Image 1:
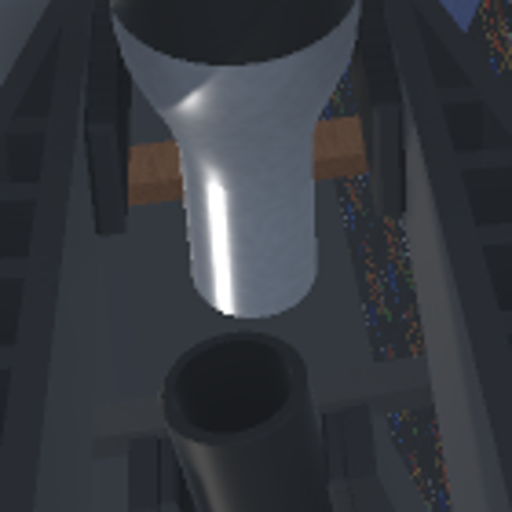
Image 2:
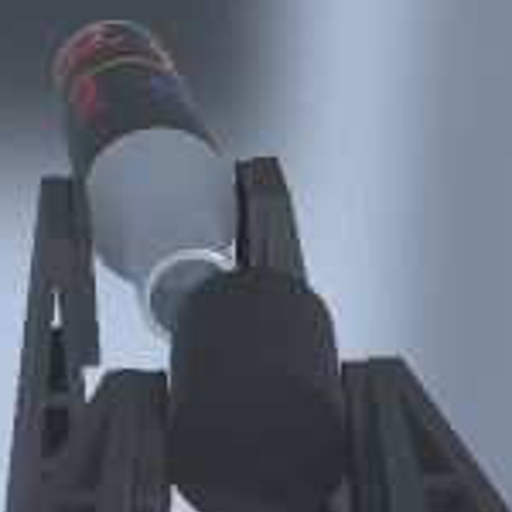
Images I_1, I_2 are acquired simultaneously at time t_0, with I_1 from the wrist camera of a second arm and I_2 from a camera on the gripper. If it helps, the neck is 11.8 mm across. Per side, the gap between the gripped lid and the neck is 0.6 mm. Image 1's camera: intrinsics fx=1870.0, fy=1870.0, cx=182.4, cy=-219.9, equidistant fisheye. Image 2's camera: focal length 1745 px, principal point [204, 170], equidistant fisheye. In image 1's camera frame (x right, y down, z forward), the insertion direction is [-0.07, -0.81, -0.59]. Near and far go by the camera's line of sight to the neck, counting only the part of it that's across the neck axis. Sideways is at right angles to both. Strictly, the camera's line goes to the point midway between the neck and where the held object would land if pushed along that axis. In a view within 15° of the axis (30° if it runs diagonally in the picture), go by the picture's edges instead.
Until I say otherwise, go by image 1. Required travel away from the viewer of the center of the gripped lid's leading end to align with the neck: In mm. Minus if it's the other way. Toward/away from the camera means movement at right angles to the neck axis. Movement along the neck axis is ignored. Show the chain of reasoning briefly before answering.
Image 1: leading end at [232, 385], neck at [254, 270]
Image 2: leading end at [252, 340], neck at [192, 299]
Let g be the gap along the axis, d the offset away from image 1's camera, and s the offset to the right in image 1
s ≈ -3.1 mm
In image 1 it looks 12.3 mm out along the axis: 0.63 g - 0.78 d - 0.01 s = 12.3
In image 2 it looks 5.8 mm out along the axis: 0.36 g - 0.9 d - 0.26 s = 5.8
Solving: g = 25.0 mm, d = 4.4 mm
=> -4.4
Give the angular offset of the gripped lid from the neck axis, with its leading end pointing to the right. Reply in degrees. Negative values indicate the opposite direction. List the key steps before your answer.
Leading end at [232, 385]
20 mm back along its center line: [266, 494]
If it were straight, that would be at [241, 484]
The difference has a component of 23.8 px to the right
At about 8.76 px/mm, that's 23.8 / 8.76 = 2.7 mm
Its tail end leans asin(2.7 / 20) = 8° that way, so its leading end points to the left
=> -8
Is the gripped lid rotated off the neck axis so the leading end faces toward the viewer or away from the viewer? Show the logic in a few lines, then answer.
Leading end at [232, 385]
20 mm back along its center line: [266, 494]
If it were straight, that would be at [241, 484]
The difference has a component of 13.0 px toward the viewer
At about 7.23 px/mm, that's 13.0 / 7.23 = 1.8 mm
Its tail end leans asin(1.8 / 20) = 5° that way, so its leading end points away from the viewer
=> Away
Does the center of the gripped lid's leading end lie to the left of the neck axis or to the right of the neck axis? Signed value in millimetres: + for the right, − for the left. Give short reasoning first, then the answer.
Leading end at [232, 385], neck at [254, 270]
Gap along the axis ≈ 24.9 mm
Pushed straight on, it lands at [219, 238]
Its miss has a component of 32.1 px to the left
Scale that way ≈ 10.4 px/mm
Offset = 32.1 / 10.4 = 3.1 mm
=> -3.1
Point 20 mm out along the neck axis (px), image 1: [262, 389]
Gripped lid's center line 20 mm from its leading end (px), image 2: [257, 442]
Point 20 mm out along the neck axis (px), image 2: [216, 365]
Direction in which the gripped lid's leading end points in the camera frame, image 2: [0.00, -0.36, 0.93]
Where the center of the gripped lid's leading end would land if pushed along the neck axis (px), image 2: [218, 260]
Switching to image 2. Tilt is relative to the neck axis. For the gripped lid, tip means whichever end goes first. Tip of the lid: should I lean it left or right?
Left.
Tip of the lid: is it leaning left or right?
Right.
